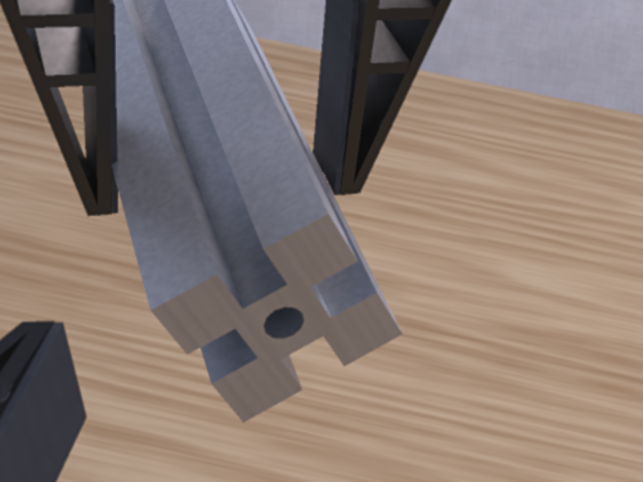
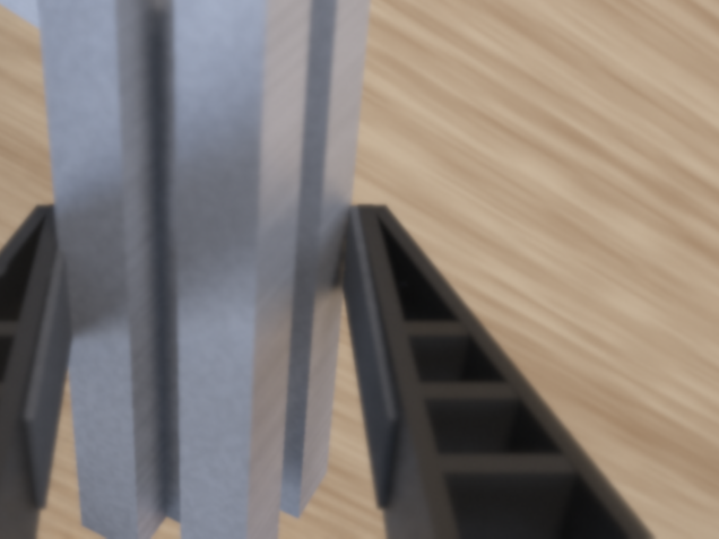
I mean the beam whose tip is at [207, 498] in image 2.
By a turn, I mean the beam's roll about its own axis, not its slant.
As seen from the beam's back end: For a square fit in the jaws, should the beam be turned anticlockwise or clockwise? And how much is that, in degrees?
30° anticlockwise
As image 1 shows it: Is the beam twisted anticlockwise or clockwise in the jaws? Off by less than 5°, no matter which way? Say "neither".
anticlockwise
